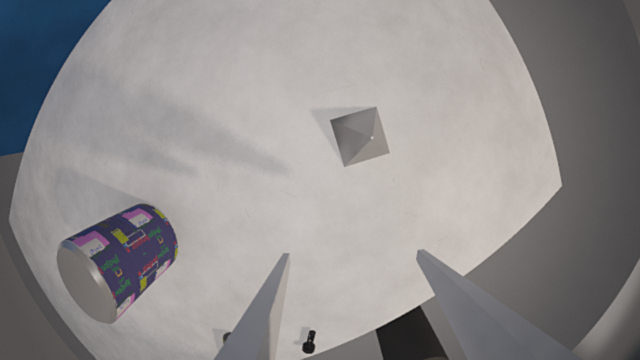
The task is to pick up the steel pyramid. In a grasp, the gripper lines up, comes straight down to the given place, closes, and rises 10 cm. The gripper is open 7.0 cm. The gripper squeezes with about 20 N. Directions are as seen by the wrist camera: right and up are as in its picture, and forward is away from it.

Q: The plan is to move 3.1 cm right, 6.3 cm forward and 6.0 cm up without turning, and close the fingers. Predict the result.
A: It slips out as the fingers close.

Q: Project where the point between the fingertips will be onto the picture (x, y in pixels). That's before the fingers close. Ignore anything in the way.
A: (383, 156)

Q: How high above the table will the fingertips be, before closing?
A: 1.1 cm

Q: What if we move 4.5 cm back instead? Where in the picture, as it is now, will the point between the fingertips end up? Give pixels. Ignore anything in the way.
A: (373, 295)

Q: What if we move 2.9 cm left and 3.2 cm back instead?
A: (296, 282)
